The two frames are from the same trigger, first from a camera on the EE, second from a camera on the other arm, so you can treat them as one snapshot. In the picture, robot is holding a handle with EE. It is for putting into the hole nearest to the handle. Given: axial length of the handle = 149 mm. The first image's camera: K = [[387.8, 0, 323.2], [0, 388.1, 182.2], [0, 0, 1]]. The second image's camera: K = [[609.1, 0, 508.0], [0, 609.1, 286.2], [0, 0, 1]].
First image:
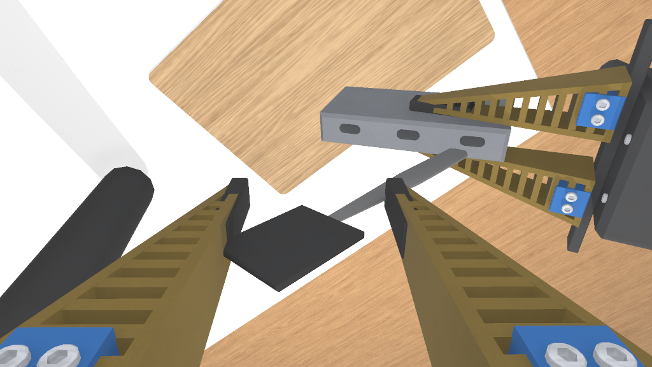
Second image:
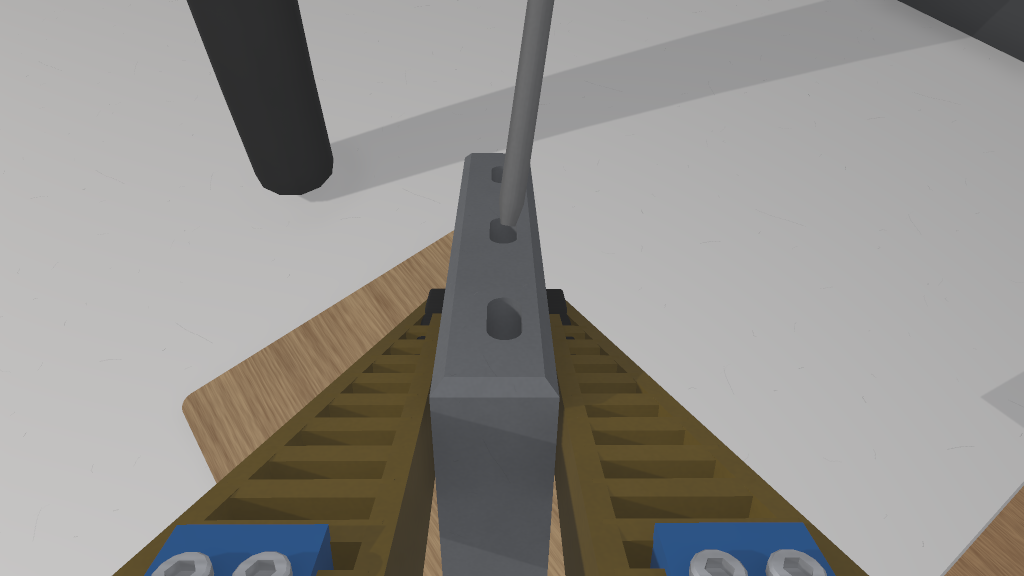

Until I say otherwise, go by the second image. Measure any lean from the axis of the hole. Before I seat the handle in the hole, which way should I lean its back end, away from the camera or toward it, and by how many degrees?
Toward the camera, by 22 degrees.
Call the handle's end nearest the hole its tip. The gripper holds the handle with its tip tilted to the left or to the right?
The tip is tilted to the left.
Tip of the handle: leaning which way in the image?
Left
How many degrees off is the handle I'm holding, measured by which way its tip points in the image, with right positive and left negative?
-8°
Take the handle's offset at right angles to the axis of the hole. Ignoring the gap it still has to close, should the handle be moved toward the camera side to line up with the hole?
Yes
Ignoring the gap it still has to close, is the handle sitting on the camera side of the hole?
No
